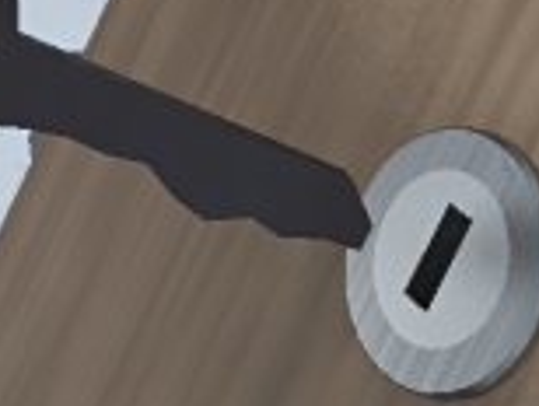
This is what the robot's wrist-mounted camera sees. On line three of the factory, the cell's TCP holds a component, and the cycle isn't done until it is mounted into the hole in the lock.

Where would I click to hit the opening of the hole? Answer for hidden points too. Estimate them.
(438, 257)

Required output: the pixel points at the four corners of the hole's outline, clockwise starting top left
(449, 201), (474, 220), (426, 313), (403, 293)

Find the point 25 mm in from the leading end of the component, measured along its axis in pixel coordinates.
(49, 103)

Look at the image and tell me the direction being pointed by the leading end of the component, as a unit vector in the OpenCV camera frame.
[0.88, 0.41, 0.26]

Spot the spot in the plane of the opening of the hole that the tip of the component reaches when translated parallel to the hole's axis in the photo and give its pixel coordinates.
(419, 246)

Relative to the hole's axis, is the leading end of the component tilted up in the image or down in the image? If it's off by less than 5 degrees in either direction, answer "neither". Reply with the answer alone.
Down

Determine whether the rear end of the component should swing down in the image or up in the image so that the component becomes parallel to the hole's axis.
Down

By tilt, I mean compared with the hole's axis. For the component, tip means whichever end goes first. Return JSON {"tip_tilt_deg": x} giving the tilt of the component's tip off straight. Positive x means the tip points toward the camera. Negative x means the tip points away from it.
{"tip_tilt_deg": 20}

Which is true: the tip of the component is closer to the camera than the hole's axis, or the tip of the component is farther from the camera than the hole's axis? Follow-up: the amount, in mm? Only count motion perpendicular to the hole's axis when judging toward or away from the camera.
Farther, 2.0 mm

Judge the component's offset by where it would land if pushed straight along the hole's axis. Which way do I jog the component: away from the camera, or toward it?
toward

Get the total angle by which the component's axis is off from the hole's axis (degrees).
21 degrees
